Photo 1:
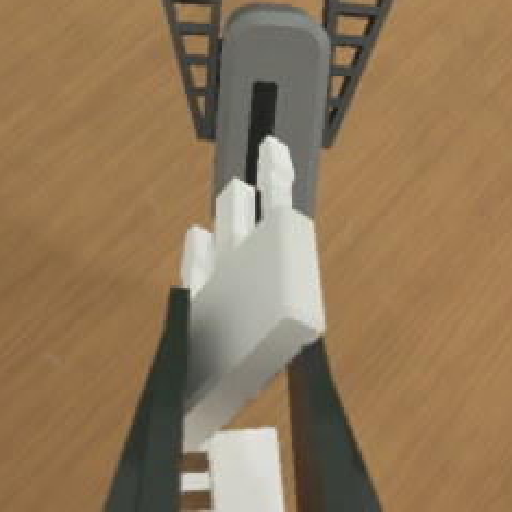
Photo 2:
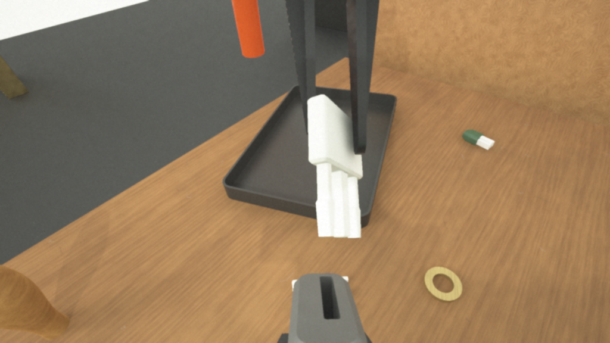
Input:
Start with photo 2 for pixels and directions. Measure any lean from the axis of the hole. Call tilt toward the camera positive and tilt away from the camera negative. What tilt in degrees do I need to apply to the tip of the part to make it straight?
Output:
-18°

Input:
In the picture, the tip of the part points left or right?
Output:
right

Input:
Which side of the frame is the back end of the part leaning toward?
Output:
Left

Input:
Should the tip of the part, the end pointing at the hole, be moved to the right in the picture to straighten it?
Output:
No

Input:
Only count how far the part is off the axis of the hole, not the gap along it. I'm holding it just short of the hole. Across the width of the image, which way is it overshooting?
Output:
To the right.

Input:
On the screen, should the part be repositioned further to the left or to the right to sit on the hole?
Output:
It should be repositioned further to the left.

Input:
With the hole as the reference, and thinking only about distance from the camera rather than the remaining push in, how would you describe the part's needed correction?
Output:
Closer to the camera
